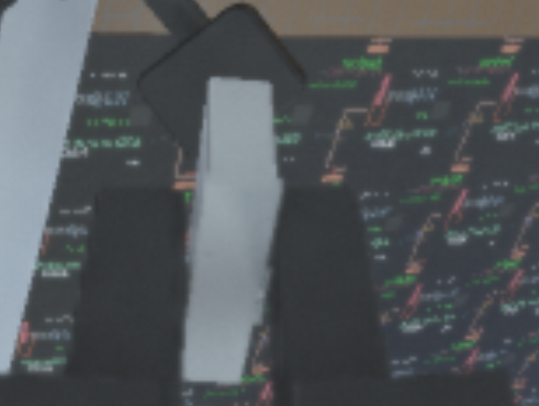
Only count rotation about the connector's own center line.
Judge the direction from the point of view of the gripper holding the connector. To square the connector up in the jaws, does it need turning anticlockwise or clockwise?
anticlockwise
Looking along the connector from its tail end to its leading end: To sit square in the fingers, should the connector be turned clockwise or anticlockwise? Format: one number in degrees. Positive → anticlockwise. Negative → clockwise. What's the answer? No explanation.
+6
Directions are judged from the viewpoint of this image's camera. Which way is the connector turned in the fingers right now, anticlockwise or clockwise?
clockwise
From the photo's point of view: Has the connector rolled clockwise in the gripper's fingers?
yes
